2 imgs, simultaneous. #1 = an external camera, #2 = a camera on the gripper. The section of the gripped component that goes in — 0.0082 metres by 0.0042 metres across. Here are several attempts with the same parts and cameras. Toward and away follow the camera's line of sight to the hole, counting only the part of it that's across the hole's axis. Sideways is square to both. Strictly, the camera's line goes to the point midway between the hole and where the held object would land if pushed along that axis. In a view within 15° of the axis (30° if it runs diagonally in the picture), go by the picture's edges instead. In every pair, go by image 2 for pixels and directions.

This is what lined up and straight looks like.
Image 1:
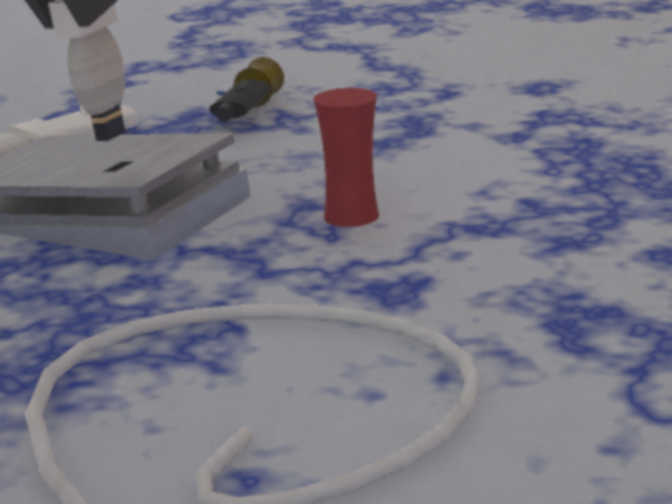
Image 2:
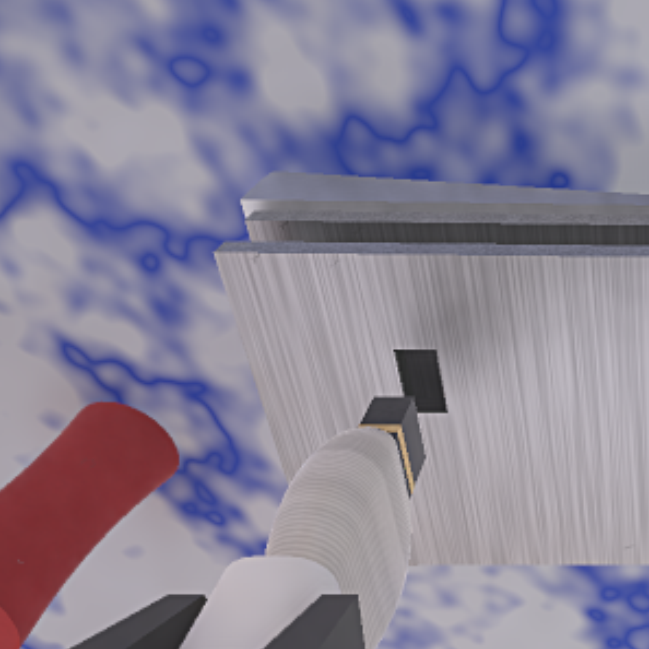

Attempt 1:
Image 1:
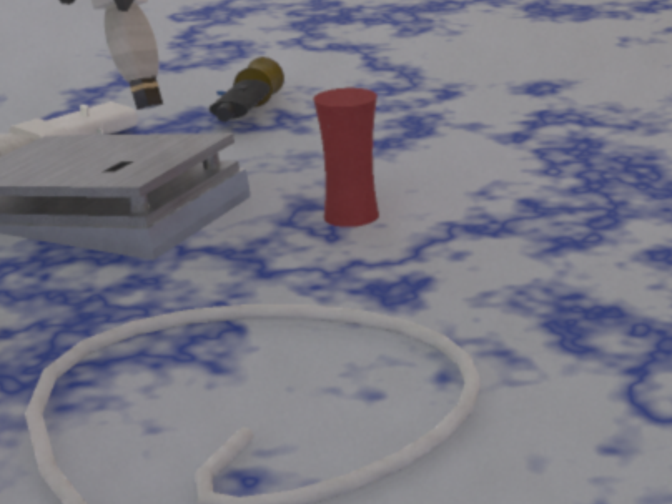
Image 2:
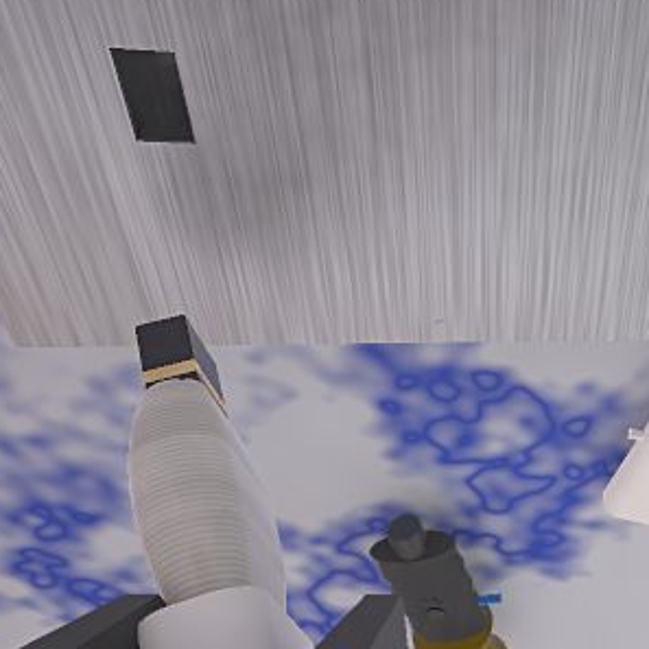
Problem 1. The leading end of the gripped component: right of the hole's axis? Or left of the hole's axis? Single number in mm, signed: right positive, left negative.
7.1
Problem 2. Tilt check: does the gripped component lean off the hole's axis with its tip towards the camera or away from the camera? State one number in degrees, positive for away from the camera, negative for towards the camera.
-5
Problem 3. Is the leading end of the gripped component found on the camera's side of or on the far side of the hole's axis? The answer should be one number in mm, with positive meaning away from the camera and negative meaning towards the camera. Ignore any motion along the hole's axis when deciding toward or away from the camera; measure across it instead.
17.7
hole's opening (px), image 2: (154, 97)
